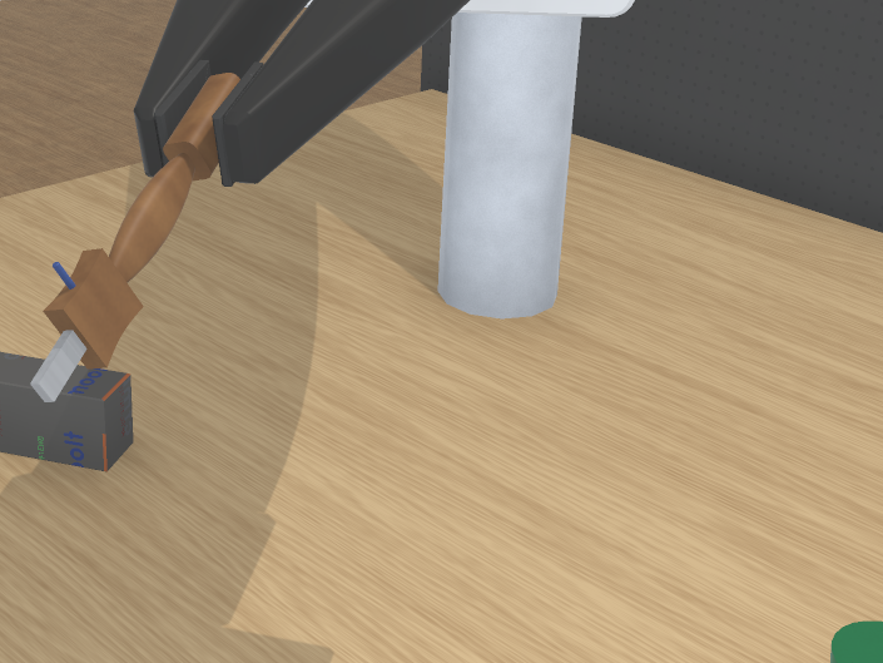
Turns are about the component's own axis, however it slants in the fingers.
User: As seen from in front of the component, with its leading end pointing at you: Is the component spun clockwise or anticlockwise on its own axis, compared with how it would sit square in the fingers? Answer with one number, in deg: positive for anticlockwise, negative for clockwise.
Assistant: 18
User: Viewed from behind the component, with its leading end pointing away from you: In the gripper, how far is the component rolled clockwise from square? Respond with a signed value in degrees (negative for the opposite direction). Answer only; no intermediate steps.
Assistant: 18
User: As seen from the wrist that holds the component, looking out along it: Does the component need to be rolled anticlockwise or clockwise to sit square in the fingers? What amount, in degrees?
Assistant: 18 degrees anticlockwise
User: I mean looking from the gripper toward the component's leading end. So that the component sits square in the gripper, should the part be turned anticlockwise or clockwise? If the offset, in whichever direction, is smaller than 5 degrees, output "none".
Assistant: Anticlockwise
